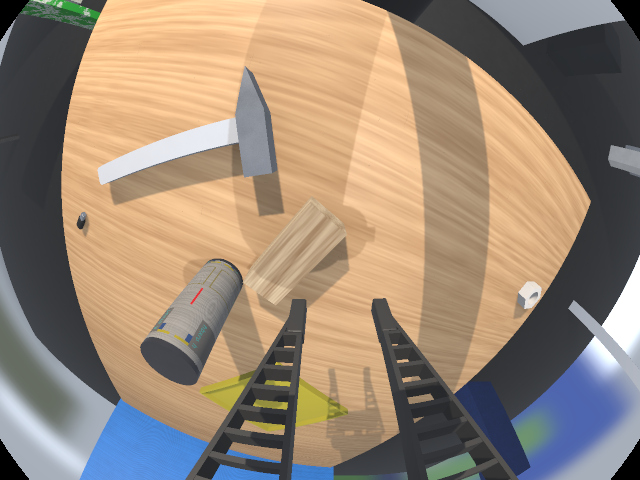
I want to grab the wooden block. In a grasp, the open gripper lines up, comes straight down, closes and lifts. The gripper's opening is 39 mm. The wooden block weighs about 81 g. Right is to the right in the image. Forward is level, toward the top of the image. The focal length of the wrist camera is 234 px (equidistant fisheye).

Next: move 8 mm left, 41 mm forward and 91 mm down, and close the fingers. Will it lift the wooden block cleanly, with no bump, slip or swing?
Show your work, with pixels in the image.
Open fingertips: (302, 201) and (347, 201)
Their height above the table: 20 mm
Way in: clear.
The fingers overlap it by 10 mm from their tips.
They only catch its edge, so the first finger pushes it aside.
Answer: No

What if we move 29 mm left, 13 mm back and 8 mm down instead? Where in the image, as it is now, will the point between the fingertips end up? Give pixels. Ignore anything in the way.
(293, 313)

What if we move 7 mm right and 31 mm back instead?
(348, 340)

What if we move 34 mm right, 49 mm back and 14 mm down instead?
(378, 341)

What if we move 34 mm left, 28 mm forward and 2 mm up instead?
(277, 265)
